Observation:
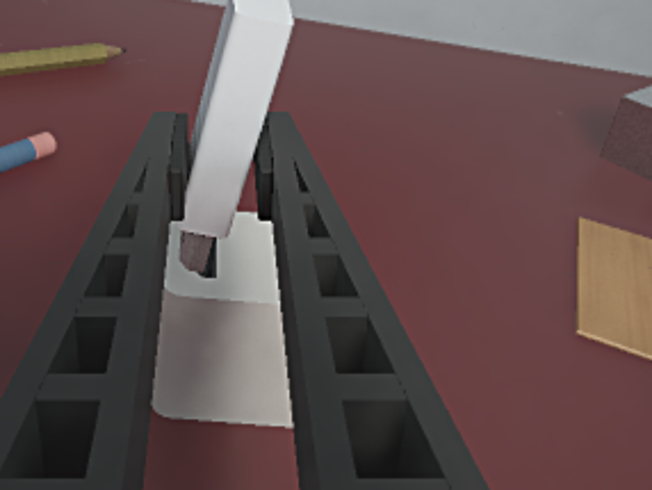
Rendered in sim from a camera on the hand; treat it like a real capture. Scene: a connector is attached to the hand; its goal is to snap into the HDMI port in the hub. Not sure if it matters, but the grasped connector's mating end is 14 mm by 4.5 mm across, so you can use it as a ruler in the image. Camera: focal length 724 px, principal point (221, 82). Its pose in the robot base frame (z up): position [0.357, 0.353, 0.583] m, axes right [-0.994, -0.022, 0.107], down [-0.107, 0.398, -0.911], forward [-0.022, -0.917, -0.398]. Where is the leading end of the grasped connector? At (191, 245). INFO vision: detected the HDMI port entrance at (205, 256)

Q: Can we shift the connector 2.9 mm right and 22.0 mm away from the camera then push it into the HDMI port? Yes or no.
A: No. Tilt the connector's tail end 8° left and 2° away from the camera, pivoting on its leading end. Then make that move, and push it straight in.
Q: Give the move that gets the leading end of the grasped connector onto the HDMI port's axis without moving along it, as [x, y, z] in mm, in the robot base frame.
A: [-3.3, -21.9, 0.0]
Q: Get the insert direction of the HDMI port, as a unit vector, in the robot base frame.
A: [0.00, 0.00, -1.00]
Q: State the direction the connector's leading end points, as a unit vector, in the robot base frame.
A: [0.13, -0.04, -0.99]
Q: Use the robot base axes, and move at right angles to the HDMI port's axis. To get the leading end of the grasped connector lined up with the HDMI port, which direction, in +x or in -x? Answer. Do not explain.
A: -x
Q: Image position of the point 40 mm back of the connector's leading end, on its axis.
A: (247, 51)
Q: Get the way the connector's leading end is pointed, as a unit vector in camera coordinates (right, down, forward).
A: [-0.24, 0.87, 0.43]
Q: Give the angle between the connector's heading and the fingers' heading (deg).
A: 88°
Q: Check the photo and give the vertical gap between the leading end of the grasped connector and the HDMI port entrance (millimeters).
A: 18.6 mm
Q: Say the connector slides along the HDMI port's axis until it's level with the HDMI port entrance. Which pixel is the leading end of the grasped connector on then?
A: (183, 324)
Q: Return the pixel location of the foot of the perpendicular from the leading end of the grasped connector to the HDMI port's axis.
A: (213, 184)
